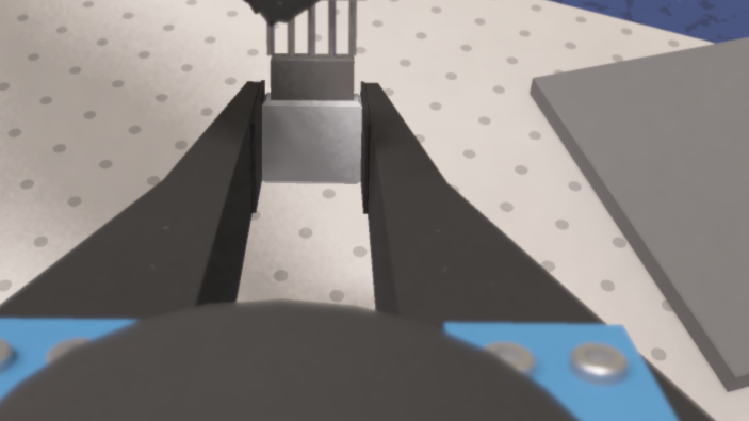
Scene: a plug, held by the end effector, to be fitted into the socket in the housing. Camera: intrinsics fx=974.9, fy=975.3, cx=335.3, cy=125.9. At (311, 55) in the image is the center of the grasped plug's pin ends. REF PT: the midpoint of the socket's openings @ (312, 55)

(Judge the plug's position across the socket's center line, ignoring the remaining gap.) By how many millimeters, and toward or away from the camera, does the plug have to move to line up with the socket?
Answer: 60 mm away from the camera.
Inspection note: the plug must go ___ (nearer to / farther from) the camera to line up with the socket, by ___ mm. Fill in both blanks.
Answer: Farther from, 60 mm
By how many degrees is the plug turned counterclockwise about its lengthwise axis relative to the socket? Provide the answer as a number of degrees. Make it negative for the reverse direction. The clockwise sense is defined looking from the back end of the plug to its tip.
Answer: 1
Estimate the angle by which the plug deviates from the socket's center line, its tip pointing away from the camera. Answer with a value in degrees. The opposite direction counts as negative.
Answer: -6
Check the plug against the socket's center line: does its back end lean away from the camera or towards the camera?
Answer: away
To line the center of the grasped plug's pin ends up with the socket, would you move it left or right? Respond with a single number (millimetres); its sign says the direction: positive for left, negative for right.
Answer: 0
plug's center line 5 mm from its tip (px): (311, 15)
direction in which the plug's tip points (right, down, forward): [0.00, 0.99, 0.17]
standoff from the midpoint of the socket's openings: 12 mm
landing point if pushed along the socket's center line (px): (311, 149)
